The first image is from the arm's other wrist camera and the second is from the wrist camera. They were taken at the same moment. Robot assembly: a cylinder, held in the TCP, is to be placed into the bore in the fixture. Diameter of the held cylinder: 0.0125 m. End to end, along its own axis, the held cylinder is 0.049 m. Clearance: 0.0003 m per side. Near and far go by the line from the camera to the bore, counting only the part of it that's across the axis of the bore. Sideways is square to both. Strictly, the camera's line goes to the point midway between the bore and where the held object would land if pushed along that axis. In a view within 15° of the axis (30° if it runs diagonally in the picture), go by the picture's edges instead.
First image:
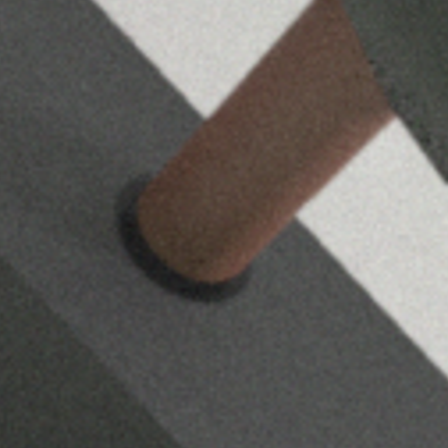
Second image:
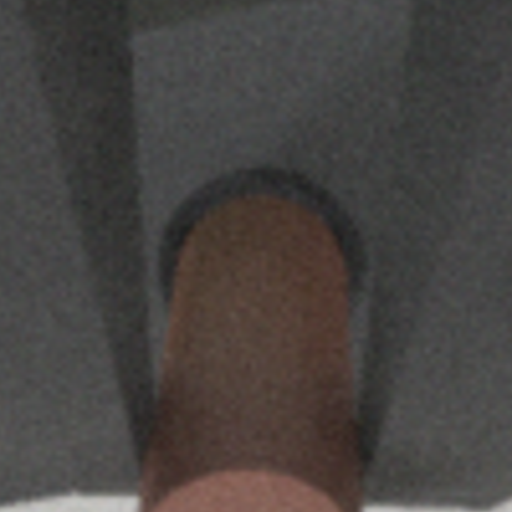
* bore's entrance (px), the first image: (185, 236)
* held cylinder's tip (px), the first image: (193, 228)
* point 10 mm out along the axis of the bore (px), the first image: (238, 180)
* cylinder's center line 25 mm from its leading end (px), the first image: (337, 77)
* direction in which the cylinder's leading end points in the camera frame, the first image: [-0.61, 0.56, 0.56]
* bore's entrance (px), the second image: (262, 271)
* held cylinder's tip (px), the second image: (261, 277)
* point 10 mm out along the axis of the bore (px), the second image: (260, 316)
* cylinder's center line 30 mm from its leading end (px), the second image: (254, 435)
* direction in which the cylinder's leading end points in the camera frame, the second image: [-0.01, -0.50, 0.86]
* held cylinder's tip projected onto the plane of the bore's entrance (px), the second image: (262, 271)
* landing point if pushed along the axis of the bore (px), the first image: (186, 236)
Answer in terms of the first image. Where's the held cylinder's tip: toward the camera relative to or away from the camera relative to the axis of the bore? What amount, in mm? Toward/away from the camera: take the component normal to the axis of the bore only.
0 mm
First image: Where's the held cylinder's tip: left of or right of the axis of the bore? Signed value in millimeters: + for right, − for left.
0
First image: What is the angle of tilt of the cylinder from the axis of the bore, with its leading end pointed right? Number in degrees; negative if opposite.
0
